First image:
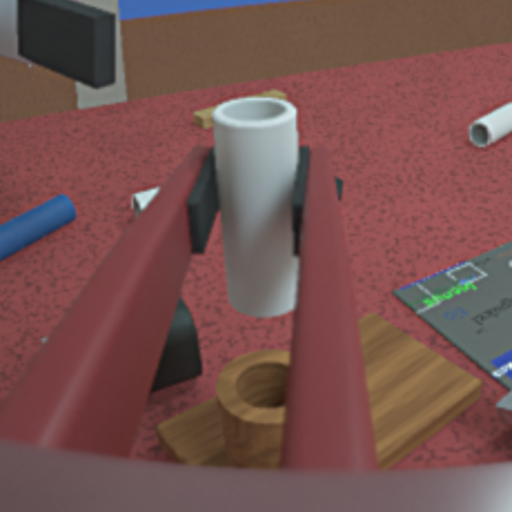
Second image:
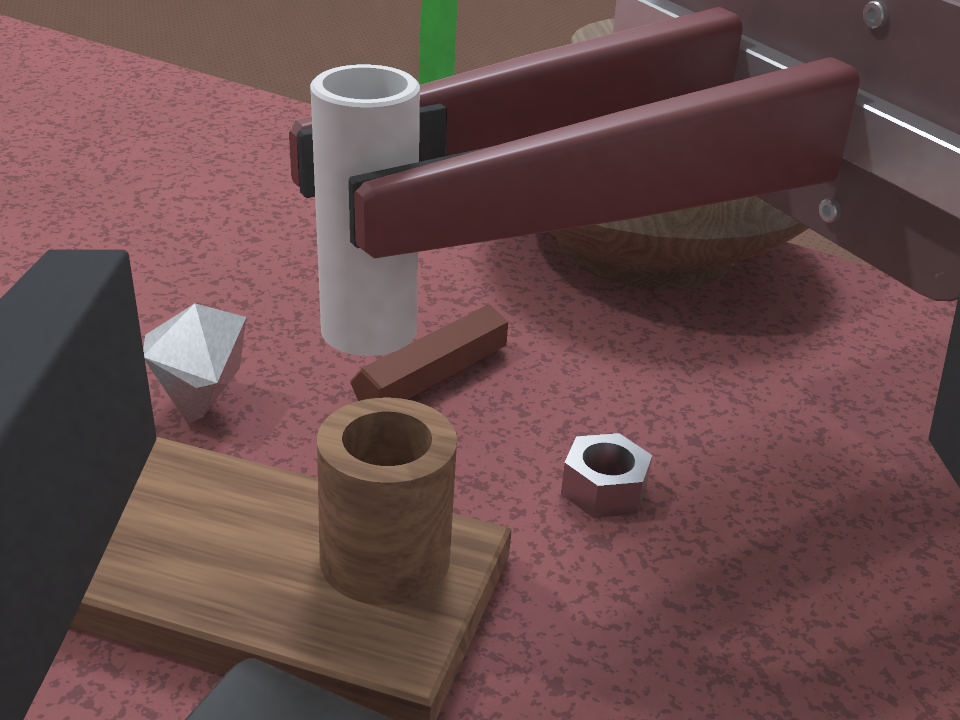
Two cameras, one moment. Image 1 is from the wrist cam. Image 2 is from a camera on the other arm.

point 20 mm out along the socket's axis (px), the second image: [388, 353]
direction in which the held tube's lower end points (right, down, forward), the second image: [-0.04, 0.82, 0.57]

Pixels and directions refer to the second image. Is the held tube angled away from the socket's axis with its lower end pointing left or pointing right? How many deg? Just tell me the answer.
1° right
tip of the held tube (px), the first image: [264, 295]
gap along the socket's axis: 26.8 mm
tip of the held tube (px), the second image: [369, 328]
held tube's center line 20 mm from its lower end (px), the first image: [260, 224]
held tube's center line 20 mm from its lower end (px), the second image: [367, 233]
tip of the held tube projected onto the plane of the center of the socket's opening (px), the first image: [269, 373]

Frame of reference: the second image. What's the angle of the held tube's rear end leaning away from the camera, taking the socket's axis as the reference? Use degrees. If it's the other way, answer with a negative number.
-1
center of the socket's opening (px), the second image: [387, 438]
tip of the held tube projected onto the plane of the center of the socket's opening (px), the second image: [368, 444]

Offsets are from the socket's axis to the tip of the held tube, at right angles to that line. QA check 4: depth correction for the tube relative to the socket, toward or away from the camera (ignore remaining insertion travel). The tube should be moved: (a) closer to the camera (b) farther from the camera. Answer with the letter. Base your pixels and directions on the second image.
b
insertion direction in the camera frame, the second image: [-0.06, 0.83, 0.55]
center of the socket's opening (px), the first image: [269, 384]

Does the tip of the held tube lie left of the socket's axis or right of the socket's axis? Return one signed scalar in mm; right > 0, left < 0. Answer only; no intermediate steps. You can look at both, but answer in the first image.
+0.4

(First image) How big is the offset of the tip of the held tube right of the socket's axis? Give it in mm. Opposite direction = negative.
+0.4
